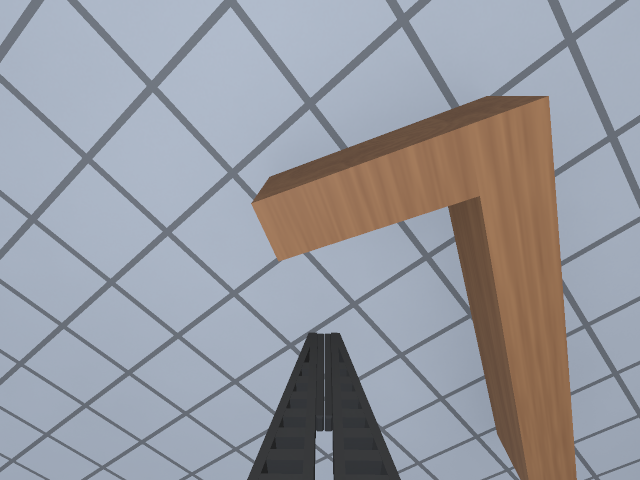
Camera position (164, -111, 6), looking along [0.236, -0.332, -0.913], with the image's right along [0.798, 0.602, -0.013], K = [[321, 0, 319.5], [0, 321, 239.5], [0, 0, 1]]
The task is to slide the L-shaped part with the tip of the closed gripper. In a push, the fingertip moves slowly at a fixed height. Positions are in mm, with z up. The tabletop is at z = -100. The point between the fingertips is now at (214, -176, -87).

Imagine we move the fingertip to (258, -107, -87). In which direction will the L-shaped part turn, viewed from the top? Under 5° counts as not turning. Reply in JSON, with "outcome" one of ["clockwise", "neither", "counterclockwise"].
{"outcome": "neither"}
